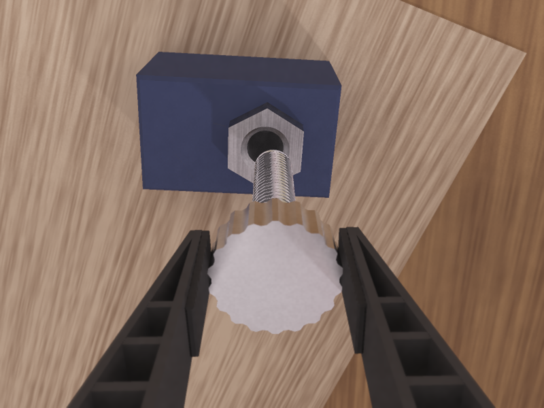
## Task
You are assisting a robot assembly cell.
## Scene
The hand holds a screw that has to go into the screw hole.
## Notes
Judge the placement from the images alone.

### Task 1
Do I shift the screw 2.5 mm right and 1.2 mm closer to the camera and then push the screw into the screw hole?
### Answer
Not yet. That move goes the wrong way. Move the screw 2.5 mm left and 1.2 mm closer to the camera. Then push it straight in.

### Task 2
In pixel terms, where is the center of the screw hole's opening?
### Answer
(265, 150)

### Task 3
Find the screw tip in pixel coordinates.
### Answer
(273, 166)

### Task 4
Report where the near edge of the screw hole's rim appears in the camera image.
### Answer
(265, 132)

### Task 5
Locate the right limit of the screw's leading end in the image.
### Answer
(291, 166)

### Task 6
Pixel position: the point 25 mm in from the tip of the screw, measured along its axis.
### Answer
(273, 201)

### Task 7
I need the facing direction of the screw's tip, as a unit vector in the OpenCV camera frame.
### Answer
[-0.01, -0.45, 0.89]

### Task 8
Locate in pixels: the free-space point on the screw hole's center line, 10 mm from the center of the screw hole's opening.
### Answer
(265, 161)

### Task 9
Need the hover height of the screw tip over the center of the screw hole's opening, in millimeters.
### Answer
11.4

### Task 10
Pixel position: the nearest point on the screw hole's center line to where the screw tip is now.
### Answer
(265, 163)

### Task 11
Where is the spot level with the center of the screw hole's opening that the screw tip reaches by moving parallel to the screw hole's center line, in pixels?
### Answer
(272, 153)

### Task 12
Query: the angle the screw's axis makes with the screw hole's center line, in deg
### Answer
0
